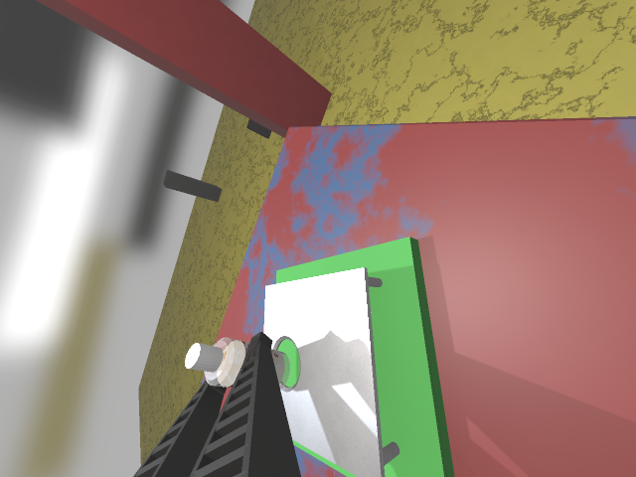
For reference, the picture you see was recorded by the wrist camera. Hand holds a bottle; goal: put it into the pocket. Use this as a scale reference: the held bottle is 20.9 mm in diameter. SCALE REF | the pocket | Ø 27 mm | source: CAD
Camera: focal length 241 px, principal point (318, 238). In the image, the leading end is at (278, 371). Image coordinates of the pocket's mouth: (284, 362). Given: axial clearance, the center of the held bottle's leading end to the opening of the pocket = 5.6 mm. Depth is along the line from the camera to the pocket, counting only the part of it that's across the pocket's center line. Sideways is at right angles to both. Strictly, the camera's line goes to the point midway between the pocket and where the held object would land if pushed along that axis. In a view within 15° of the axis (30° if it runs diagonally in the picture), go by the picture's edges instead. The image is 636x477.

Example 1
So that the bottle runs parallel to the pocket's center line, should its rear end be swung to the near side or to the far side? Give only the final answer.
Far side
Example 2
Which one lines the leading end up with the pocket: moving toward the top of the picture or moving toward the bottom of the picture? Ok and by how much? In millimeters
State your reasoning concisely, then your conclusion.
Leading end at (278, 371), pocket at (284, 362)
Gap along the axis ≈ 5.6 mm
Pushed straight in, it lands at (286, 369)
Its miss has a component of 7.1 px toward the bottom of the picture
Scale that way ≈ 1.83 px/mm
Offset = 7.1 / 1.83 = 3.9 mm
So: 3.9 mm up
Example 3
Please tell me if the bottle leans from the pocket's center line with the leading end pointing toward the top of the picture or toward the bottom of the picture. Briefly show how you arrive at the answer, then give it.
Leading end at (278, 371)
50 mm back along its center line: (203, 357)
If it were straight, that would be at (186, 390)
The difference has a component of 29.5 px toward the top of the picture
At about 2.48 px/mm, that's 29.5 / 2.48 = 11.9 mm
Its rear end leans asin(11.9 / 50) = 14° that way, so its leading end points toward the bottom of the picture
So: Down
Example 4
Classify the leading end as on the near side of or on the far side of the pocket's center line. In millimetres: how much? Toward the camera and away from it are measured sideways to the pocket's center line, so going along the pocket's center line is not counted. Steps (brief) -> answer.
Leading end at (278, 371), pocket at (284, 362)
Gap along the axis ≈ 5.6 mm
Pushed straight in, it lands at (286, 369)
Its miss has a component of 1.0 px to the near side
Scale that way ≈ 0.96 px/mm
Offset = 1.0 / 0.96 = 1.0 mm
So: 1.0 mm to the near side
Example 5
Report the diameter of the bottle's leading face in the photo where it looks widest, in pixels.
33
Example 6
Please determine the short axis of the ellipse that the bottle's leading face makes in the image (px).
20
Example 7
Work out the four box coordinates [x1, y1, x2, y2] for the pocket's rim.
[273, 339, 298, 387]
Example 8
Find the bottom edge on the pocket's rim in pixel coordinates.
(287, 387)
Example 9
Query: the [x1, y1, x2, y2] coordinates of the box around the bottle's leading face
[268, 355, 289, 388]
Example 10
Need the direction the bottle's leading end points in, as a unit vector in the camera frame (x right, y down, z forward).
[0.58, 0.49, 0.65]
